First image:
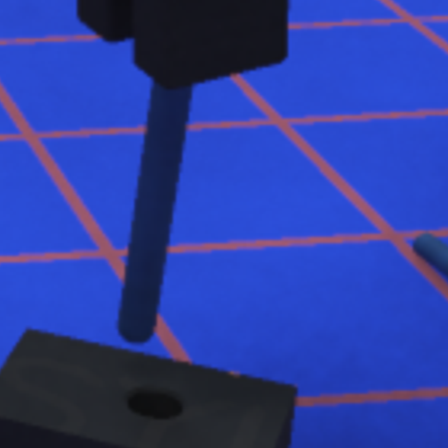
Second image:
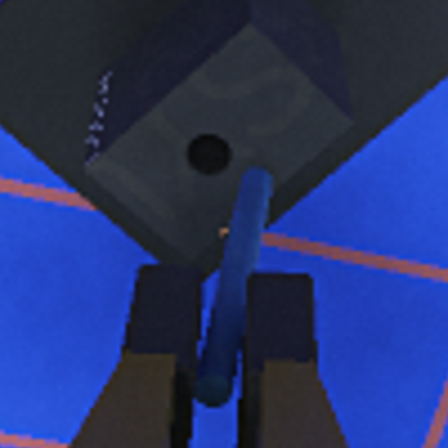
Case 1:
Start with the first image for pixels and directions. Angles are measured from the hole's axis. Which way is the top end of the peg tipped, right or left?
It's tipped right.
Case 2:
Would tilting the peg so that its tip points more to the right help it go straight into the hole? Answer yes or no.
yes
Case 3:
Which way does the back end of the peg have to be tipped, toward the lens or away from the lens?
Away from the lens
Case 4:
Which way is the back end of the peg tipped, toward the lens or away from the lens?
Toward the lens
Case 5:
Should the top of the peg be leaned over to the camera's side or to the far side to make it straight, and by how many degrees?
To the far side, 6 degrees.
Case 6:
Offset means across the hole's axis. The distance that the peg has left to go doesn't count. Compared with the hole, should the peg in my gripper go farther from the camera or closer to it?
It should go closer to the camera.
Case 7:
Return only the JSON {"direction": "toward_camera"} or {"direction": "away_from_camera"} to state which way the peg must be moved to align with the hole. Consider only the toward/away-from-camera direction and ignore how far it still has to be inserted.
{"direction": "toward_camera"}
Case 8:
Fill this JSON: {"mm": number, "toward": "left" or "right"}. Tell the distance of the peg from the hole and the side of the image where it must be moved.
{"mm": 2.8, "toward": "right"}
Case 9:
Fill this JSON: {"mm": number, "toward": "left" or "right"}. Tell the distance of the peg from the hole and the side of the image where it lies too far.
{"mm": 2.8, "toward": "left"}
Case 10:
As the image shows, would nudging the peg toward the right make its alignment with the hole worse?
No
